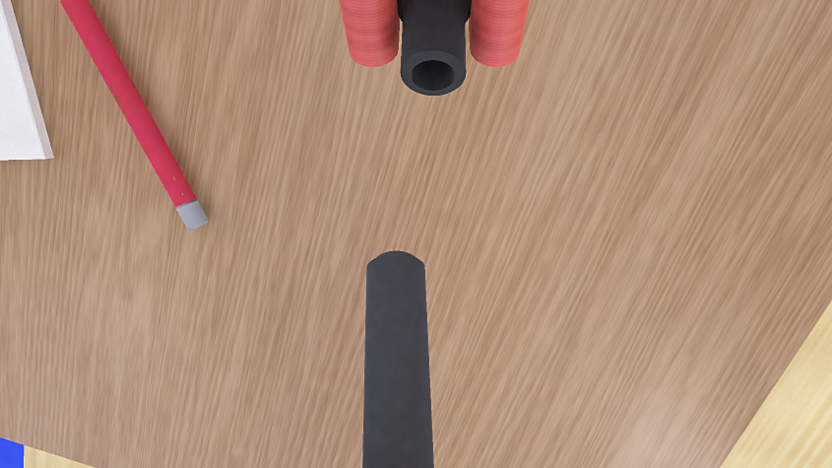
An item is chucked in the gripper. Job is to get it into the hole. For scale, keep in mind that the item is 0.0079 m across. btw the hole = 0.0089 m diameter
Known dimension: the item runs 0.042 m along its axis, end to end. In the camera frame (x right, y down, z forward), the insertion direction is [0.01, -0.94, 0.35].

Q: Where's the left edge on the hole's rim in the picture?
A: (410, 75)
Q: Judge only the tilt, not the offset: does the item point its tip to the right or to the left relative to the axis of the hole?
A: left
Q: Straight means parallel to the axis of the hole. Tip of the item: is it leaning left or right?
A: Left.
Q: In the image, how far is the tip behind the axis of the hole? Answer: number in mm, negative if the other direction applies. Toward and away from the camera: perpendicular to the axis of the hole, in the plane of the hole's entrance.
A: -16.6
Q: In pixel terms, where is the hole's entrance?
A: (433, 76)
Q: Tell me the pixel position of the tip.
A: (395, 260)
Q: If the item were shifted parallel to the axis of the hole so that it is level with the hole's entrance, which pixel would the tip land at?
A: (405, 7)
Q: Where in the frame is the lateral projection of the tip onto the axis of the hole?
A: (430, 293)
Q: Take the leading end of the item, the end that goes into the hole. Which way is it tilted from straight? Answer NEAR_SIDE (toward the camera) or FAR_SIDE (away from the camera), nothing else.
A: FAR_SIDE
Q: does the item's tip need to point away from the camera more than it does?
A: no
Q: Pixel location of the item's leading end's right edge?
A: (415, 260)
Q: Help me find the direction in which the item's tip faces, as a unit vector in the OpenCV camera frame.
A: [-0.05, -0.87, 0.49]
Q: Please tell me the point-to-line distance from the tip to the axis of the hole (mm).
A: 17.5 mm
